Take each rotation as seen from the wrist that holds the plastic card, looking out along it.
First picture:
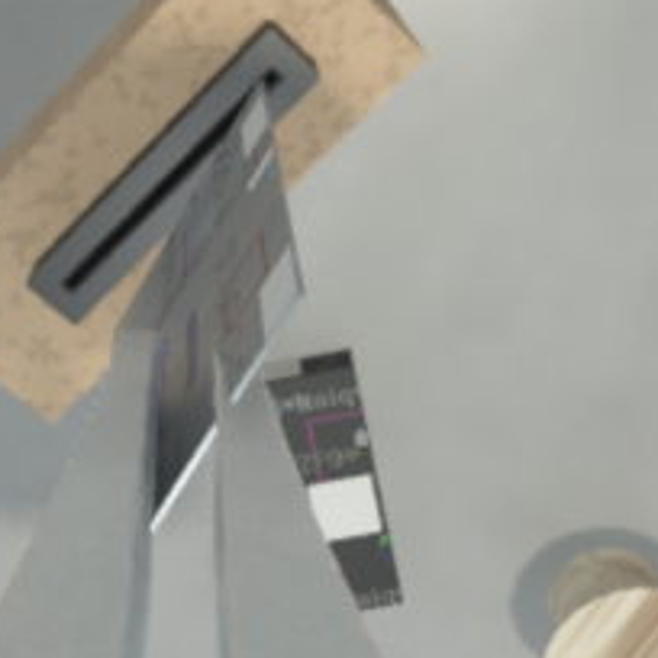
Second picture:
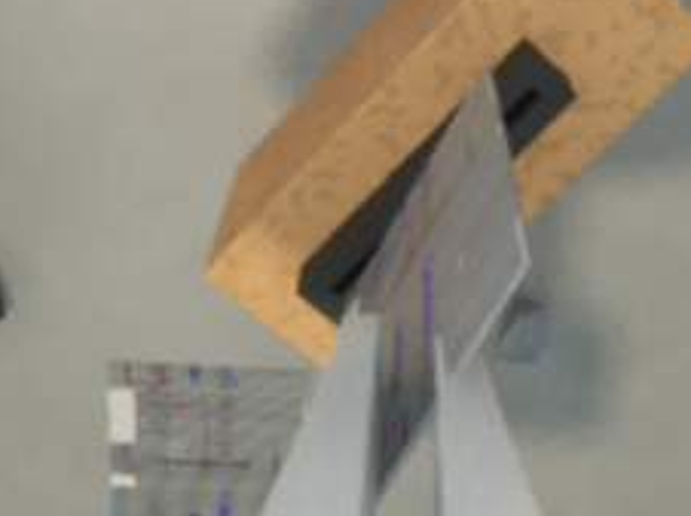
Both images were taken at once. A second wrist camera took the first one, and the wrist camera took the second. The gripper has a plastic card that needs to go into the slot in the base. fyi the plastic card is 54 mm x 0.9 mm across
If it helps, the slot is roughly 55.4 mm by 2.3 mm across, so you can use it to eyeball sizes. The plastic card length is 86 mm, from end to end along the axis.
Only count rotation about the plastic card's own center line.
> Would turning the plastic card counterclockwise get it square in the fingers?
yes

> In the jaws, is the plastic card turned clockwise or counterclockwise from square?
clockwise
